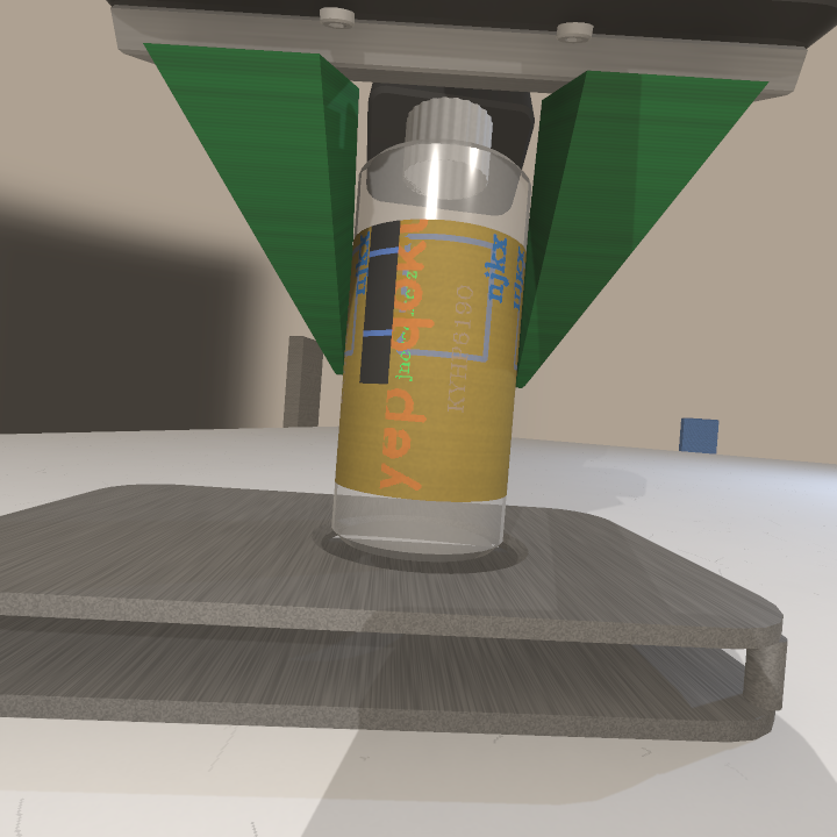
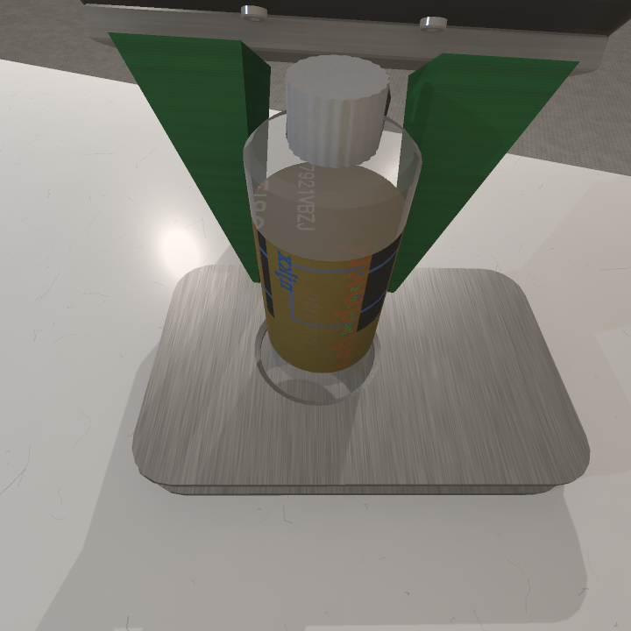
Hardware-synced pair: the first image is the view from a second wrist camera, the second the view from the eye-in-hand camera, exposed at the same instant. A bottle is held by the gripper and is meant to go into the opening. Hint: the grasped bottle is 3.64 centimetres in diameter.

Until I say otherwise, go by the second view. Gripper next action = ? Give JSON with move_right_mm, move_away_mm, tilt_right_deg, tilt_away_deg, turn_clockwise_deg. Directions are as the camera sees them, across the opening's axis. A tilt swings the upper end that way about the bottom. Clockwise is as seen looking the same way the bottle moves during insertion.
{"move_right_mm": -0.8, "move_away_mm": -1.2, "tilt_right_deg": 0, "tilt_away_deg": 0, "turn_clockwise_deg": 0}
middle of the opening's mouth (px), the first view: (420,538)
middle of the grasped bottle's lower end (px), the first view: (416,538)
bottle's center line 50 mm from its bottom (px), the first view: (435,305)
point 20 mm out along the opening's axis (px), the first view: (426,446)
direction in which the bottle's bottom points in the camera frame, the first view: [-0.08, 1.00, 0.01]
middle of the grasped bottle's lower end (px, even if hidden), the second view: (320,342)
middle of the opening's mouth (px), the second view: (317,345)
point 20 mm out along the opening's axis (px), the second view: (319,313)
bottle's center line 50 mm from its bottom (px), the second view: (326,240)
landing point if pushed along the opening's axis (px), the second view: (320,343)
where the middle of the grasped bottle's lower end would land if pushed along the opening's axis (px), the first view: (416,539)
